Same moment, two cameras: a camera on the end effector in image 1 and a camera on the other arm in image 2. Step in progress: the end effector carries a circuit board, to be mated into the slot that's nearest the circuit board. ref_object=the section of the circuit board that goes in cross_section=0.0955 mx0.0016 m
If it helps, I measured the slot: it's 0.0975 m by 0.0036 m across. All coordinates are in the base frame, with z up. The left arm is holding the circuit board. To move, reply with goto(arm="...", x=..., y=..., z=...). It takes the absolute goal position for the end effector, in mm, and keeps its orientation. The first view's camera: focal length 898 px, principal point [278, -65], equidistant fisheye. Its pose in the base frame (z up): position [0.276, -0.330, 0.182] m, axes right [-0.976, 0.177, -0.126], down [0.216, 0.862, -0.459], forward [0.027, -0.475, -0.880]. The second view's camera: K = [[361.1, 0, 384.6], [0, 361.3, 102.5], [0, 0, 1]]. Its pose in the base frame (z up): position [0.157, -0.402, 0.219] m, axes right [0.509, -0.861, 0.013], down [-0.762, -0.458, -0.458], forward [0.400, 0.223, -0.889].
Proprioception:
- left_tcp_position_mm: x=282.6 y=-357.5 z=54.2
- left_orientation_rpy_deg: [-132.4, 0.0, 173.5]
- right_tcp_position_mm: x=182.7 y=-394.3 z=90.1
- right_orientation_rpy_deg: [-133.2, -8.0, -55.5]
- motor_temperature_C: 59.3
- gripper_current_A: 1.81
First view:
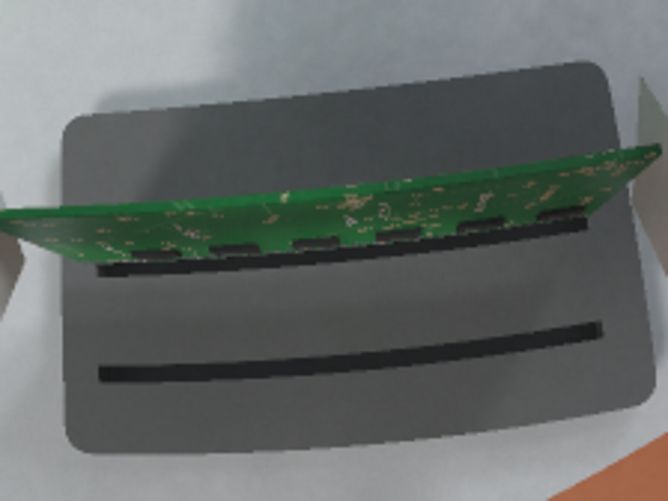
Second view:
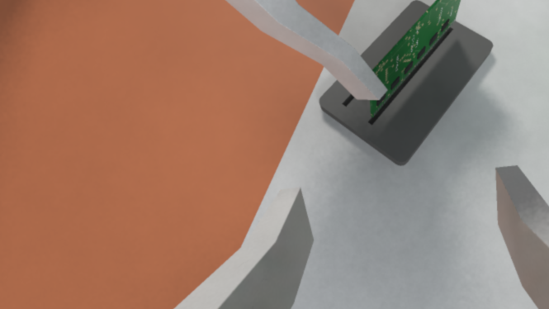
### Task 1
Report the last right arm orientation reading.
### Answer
[-133.2, -8.0, -55.5]
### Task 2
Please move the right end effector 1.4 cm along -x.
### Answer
goto(arm="right", x=168.7, y=-394.3, z=90.1)
